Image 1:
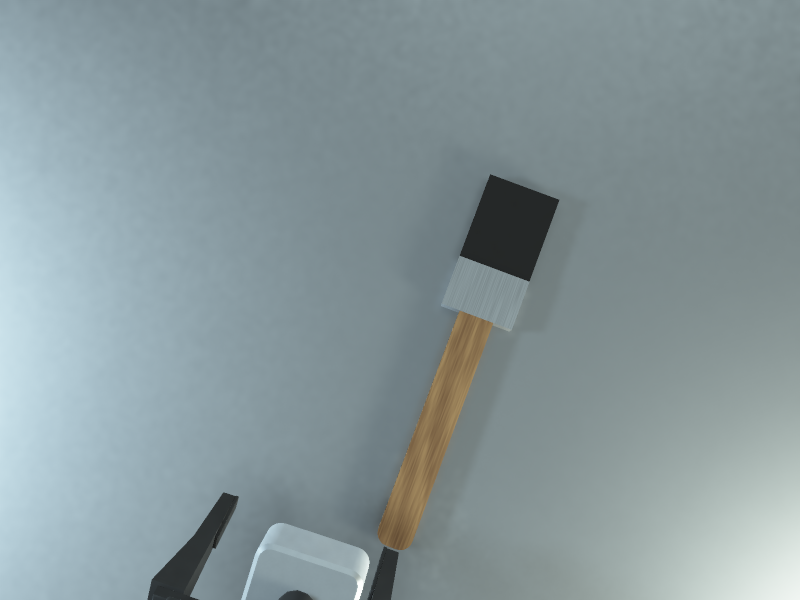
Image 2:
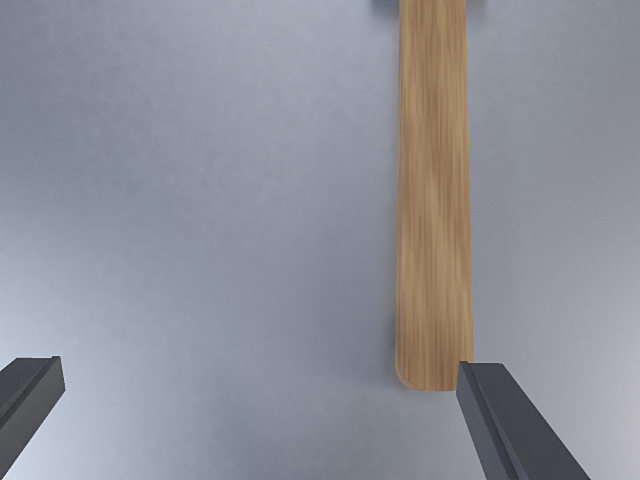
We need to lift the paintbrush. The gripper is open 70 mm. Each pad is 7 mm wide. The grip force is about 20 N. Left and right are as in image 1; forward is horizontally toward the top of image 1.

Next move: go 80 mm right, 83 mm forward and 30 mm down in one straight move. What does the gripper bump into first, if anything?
Nothing
